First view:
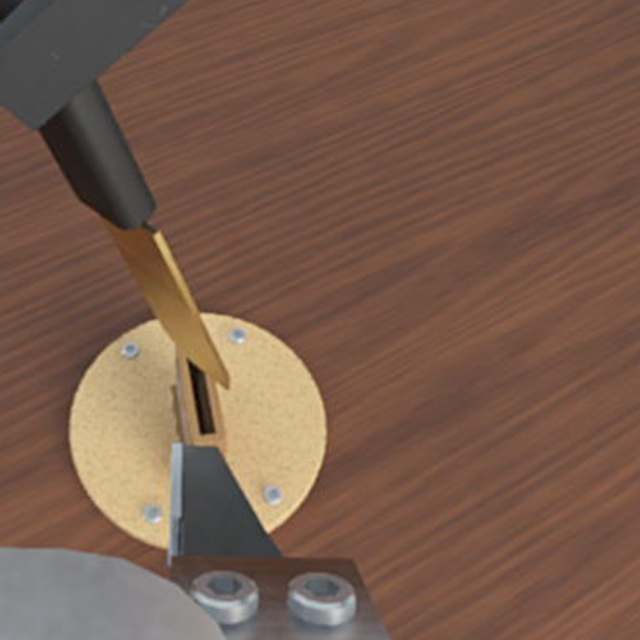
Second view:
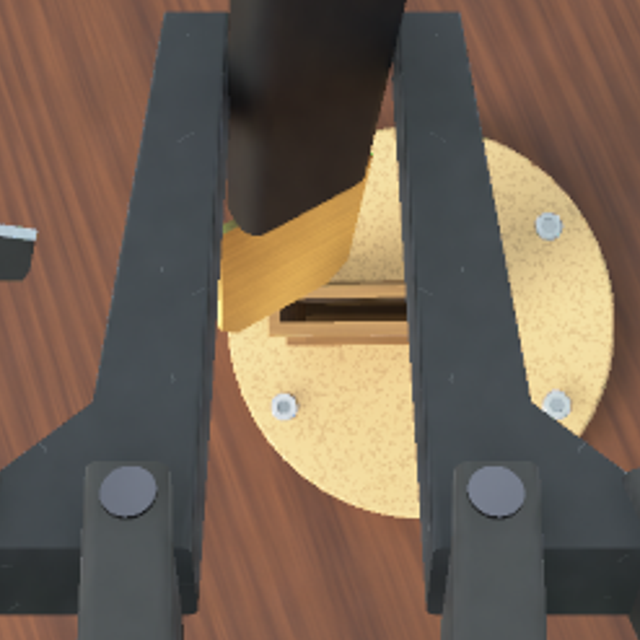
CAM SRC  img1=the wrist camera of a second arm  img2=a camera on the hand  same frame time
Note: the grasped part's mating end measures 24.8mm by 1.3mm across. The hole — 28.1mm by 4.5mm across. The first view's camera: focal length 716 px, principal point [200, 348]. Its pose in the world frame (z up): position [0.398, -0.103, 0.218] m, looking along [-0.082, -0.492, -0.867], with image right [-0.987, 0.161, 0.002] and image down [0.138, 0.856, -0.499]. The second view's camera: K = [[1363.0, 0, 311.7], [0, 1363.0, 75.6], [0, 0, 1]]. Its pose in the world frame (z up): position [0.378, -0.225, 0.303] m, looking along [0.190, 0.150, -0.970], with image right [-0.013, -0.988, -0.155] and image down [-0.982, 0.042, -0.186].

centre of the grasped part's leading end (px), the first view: [205, 371]
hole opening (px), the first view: [199, 388]
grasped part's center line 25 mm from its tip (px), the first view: [169, 302]
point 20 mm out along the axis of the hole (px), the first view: [199, 353]
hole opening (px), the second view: [352, 309]
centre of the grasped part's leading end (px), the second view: [281, 306]
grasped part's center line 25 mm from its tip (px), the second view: [288, 256]
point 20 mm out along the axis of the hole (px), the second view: [337, 307]
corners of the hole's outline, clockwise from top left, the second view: [280, 299], [424, 296], [425, 320], [280, 322]
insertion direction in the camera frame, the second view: [0.15, 0.19, 0.97]
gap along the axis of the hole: 27 mm
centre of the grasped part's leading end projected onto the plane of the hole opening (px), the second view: [306, 309]
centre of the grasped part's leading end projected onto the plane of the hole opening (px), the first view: [204, 417]
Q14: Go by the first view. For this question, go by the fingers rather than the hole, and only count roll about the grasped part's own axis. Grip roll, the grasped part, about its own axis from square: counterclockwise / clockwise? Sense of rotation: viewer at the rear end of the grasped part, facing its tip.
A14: counterclockwise
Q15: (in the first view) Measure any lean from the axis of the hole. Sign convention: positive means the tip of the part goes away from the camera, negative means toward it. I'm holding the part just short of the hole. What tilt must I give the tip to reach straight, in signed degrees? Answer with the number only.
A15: 10
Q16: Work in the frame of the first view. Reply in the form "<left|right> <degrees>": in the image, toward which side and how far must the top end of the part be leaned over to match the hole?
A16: right 19
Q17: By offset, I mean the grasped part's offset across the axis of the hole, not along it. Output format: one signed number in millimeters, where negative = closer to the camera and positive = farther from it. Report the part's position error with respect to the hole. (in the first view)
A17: -9
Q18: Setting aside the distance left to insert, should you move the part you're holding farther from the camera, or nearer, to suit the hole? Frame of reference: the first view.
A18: Farther
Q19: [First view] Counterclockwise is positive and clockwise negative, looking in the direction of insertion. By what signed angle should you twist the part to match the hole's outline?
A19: -31°
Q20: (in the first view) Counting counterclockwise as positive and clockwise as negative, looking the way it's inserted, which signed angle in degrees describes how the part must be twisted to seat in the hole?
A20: -31°
